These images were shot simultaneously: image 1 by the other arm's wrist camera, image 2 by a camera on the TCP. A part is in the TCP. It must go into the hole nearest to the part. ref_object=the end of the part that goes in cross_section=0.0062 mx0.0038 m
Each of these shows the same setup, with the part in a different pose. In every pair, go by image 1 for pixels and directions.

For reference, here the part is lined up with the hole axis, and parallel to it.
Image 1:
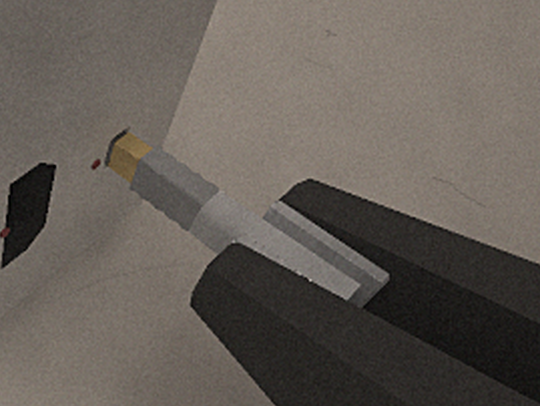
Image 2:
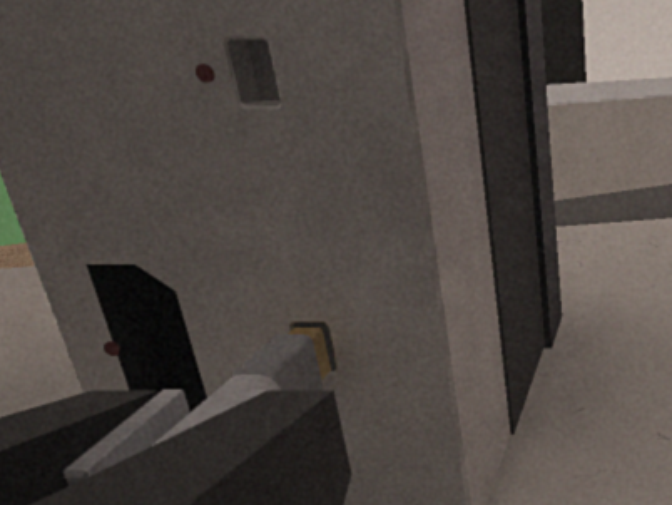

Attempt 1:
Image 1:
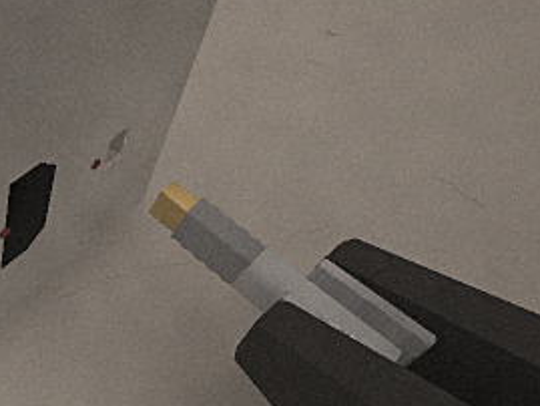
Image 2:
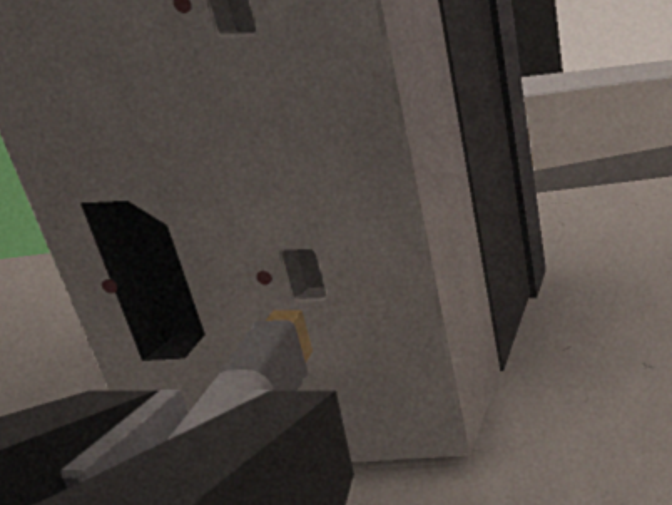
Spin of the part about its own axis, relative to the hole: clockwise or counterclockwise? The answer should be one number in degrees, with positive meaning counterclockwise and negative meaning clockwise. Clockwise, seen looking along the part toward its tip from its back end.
-2.9

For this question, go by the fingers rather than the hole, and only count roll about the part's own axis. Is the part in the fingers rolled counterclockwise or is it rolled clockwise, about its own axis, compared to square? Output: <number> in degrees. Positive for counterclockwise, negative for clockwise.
-0.2

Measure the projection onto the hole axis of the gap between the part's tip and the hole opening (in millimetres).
10.3

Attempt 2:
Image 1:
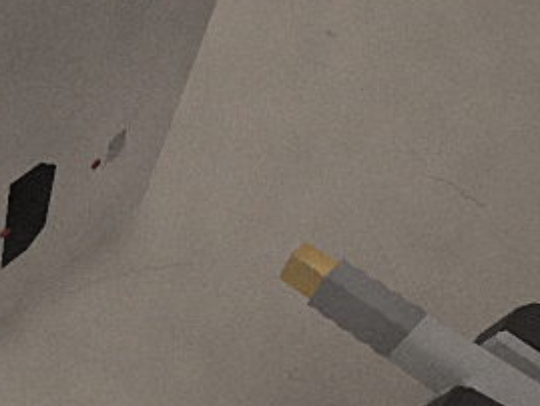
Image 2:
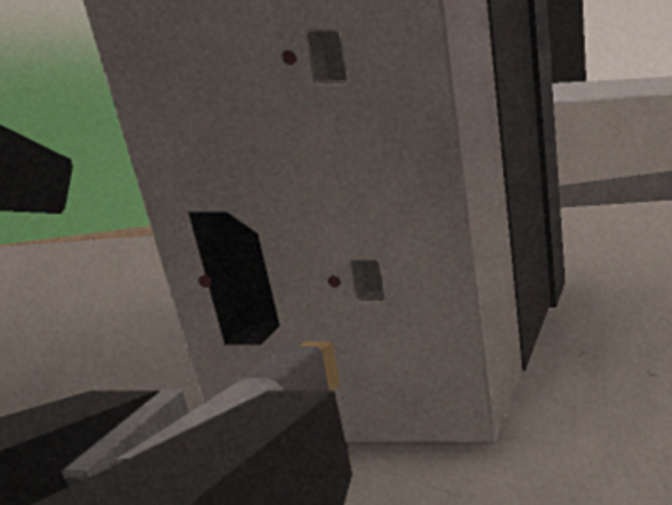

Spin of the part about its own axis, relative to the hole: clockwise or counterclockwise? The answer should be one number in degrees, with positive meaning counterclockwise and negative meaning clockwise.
0.0

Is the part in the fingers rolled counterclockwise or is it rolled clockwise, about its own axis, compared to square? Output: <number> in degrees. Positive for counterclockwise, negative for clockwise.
-0.1

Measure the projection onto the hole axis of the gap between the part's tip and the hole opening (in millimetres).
32.7
